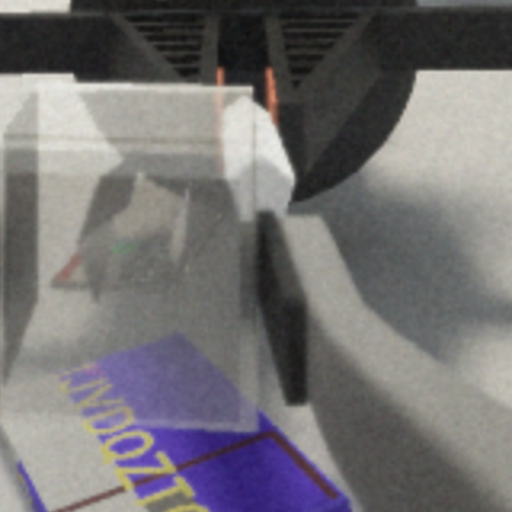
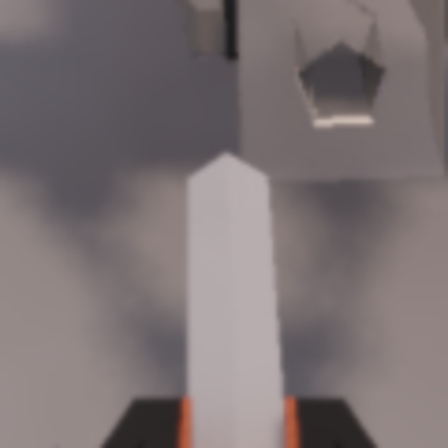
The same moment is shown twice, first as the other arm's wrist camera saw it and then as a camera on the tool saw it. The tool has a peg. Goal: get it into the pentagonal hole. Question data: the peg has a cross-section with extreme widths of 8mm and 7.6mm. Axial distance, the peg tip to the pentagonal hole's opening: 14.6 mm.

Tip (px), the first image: [261, 191]
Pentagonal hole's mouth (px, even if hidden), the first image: [144, 192]
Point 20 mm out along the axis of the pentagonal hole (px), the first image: [157, 134]
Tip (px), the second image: [227, 186]
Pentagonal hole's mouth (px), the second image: [341, 85]
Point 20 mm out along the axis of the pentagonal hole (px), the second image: [352, 164]
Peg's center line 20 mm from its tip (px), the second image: [232, 306]
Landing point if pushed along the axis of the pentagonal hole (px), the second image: [228, 128]
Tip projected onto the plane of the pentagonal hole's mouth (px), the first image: [265, 241]
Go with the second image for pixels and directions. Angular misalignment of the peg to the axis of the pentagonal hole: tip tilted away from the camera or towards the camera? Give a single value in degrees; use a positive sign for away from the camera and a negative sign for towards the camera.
-8
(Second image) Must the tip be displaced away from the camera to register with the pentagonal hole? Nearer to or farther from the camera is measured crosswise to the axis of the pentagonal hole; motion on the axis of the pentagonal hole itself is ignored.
No
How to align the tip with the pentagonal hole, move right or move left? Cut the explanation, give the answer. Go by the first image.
Left
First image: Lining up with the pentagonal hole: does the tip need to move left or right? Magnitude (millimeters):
13 mm left
